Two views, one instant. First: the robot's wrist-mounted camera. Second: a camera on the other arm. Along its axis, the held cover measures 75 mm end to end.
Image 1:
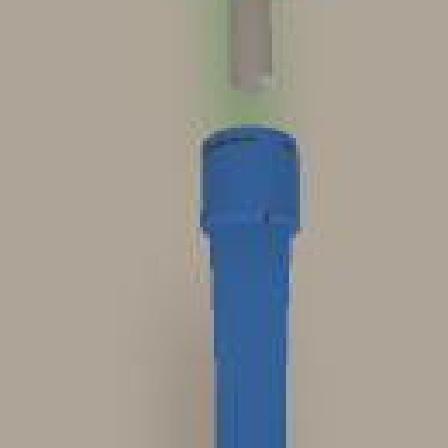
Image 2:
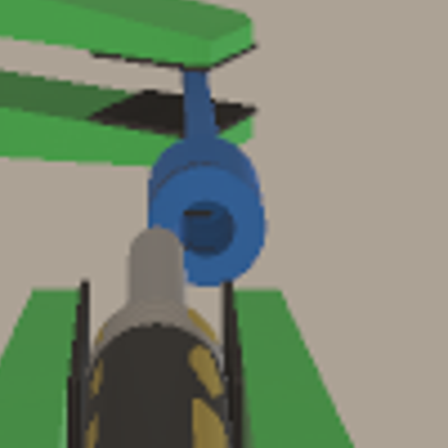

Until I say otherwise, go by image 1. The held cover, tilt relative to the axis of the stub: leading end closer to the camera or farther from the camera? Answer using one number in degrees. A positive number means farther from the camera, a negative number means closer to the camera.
0
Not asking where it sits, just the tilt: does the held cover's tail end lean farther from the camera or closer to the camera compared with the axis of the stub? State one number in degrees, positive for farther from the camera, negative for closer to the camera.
0
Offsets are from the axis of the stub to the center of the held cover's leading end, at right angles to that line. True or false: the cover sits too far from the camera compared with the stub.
True
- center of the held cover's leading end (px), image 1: (250, 145)
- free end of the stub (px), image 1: (251, 89)
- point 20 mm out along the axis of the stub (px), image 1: (254, 249)
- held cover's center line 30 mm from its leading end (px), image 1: (250, 398)
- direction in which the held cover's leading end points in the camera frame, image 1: [0.00, -0.86, 0.50]
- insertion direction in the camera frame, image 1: [-0.02, -0.86, 0.51]
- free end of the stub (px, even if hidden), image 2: (156, 250)
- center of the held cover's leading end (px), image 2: (206, 228)
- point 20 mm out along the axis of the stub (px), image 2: (156, 180)
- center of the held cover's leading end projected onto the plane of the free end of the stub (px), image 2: (208, 248)
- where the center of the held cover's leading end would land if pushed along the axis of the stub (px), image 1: (249, 107)
